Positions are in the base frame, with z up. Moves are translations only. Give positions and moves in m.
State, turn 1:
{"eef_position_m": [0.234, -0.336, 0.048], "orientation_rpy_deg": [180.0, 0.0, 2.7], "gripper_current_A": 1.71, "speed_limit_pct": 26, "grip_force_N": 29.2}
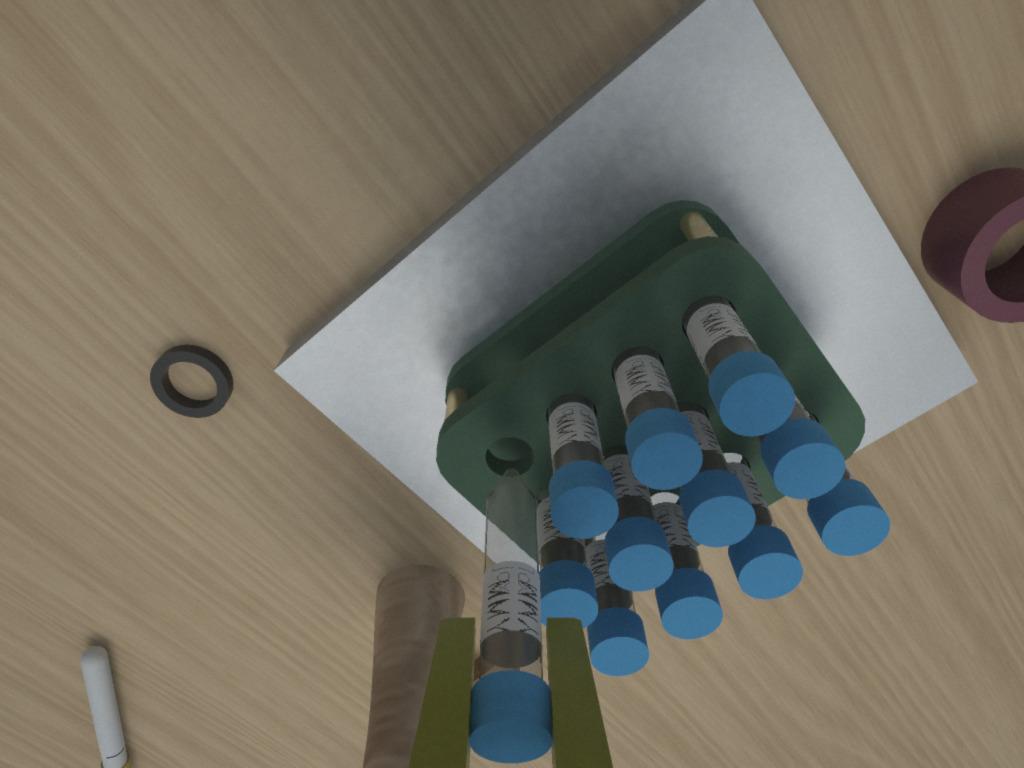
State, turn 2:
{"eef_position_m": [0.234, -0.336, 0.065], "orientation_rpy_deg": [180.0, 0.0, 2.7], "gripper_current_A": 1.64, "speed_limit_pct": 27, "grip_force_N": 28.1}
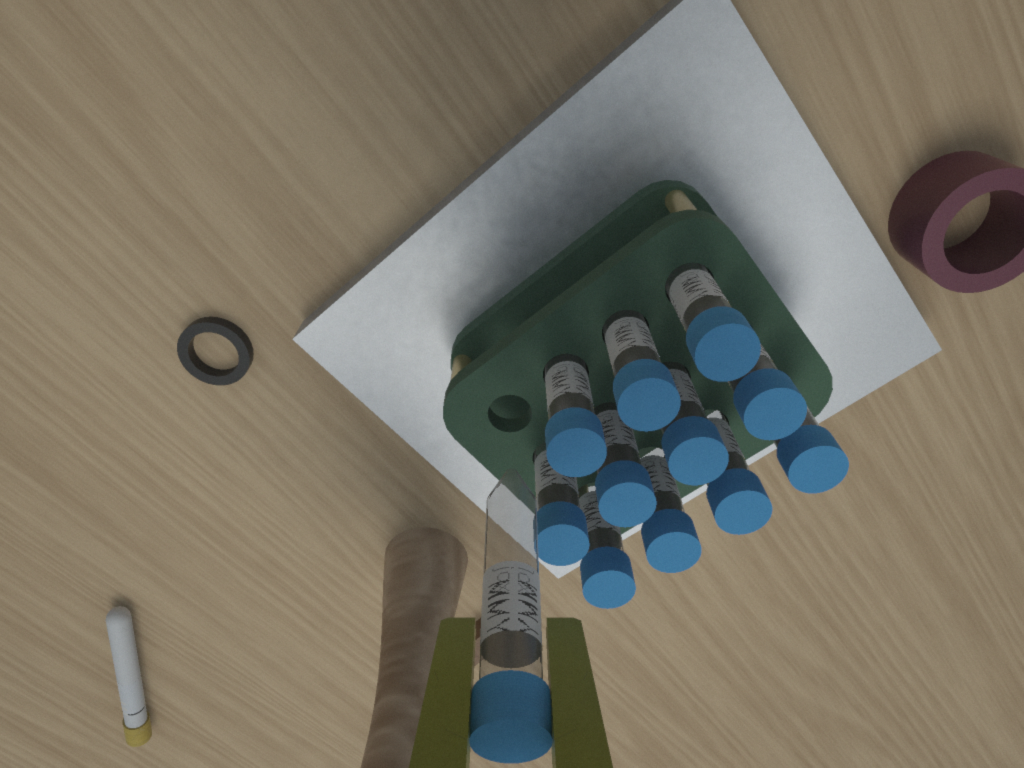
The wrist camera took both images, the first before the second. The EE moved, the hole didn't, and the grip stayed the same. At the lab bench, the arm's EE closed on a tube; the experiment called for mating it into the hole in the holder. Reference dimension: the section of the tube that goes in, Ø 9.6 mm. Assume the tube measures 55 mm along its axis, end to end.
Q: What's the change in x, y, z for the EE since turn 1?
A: [0.000, 0.000, 0.017]
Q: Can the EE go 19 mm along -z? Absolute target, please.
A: [0.234, -0.336, 0.046]
